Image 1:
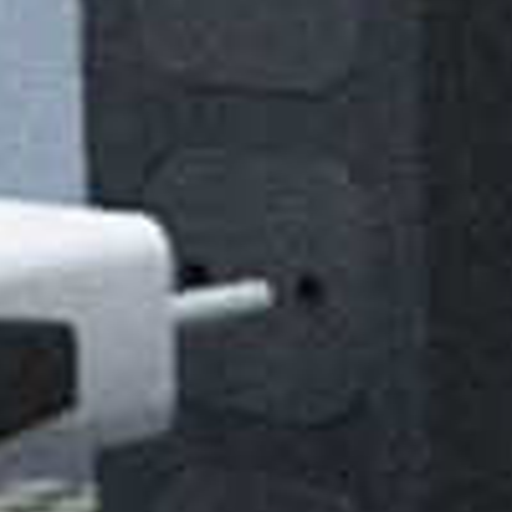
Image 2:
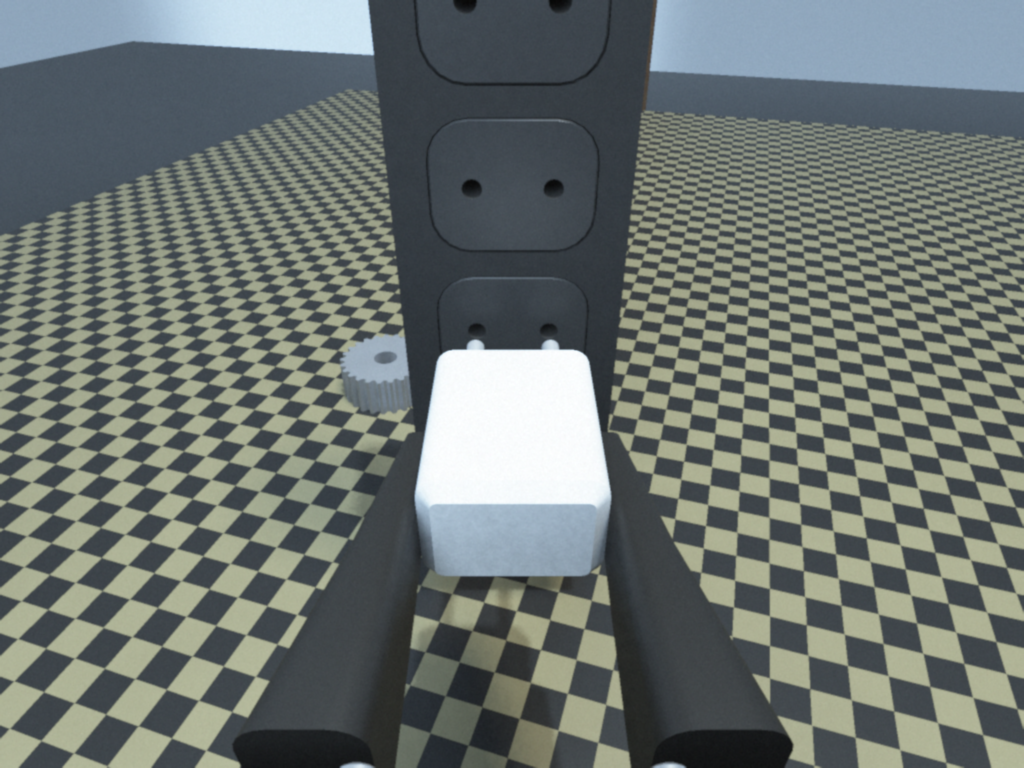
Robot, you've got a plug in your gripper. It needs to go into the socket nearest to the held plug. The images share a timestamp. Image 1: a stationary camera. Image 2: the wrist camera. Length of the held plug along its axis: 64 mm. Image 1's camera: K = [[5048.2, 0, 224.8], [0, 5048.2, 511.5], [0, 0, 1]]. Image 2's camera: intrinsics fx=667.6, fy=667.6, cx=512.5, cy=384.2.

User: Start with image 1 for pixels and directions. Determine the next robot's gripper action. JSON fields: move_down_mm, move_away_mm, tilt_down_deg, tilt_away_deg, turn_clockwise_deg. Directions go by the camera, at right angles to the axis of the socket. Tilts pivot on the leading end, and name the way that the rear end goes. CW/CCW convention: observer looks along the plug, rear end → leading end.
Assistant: {"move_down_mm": -0.1, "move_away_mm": 0.0, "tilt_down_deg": 0, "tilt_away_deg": 0, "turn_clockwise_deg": 0}
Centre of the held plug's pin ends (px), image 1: (204, 294)
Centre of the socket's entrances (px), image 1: (251, 285)
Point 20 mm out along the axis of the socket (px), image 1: (124, 306)
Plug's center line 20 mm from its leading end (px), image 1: (74, 316)
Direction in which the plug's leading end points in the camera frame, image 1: [0.73, -0.15, 0.67]
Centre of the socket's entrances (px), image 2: (512, 331)
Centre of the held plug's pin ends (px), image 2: (513, 346)
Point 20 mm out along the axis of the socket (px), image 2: (512, 373)
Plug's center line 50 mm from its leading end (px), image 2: (512, 483)
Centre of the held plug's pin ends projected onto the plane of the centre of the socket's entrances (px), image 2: (513, 331)
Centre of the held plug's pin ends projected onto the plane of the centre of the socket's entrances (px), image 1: (252, 286)
